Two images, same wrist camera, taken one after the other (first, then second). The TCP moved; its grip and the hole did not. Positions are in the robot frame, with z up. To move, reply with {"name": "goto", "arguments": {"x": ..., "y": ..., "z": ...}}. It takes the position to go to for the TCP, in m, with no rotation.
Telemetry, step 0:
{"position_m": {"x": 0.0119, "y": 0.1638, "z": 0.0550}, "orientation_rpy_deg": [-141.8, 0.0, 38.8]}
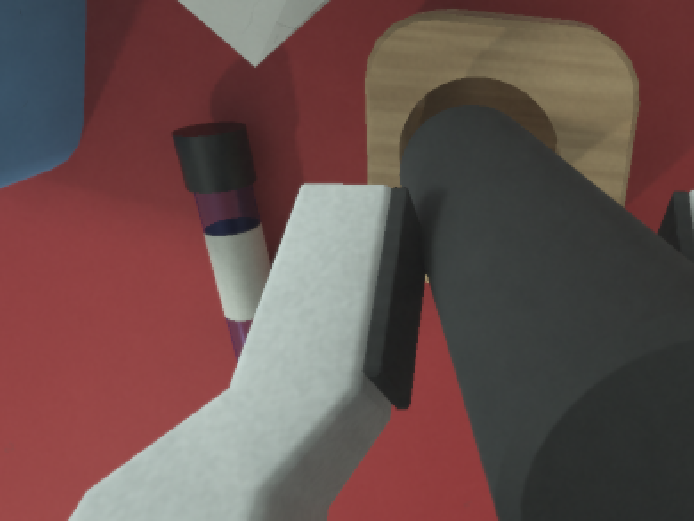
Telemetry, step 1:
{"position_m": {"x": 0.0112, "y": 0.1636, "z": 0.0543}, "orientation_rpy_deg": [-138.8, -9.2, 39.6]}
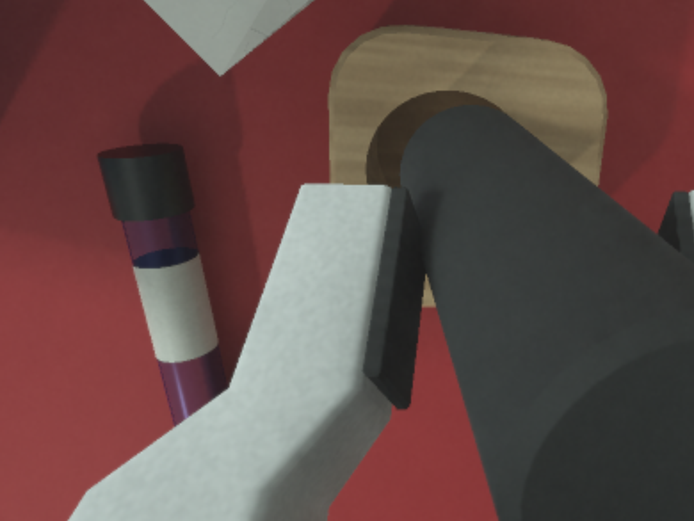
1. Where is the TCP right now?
{"x": 0.0112, "y": 0.1636, "z": 0.0543}
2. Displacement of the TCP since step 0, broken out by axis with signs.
{"x": -0.0007, "y": -0.0002, "z": -0.0007}
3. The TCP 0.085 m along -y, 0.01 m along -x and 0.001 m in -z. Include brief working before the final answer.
Now at {"x": 0.0112, "y": 0.1636, "z": 0.0543}
Move by {"x": -0.0100, "y": -0.0850, "z": -0.0010}
x: 0.0112 - 0.0100 = 0.0012
y: 0.1636 - 0.0850 = 0.0786
z: 0.0543 - 0.0010 = 0.0533
Answer: {"name": "goto", "arguments": {"x": 0.0012, "y": 0.0786, "z": 0.0533}}
